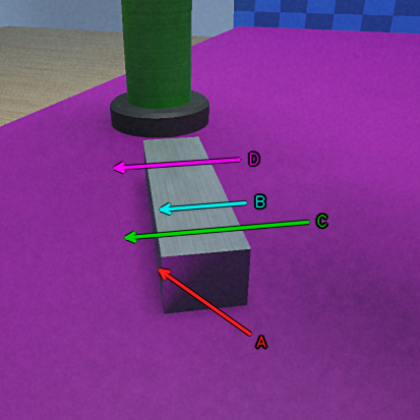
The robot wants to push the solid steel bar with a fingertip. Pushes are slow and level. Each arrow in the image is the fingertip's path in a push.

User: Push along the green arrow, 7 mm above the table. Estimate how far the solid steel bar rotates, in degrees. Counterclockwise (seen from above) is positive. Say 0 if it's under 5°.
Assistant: -47
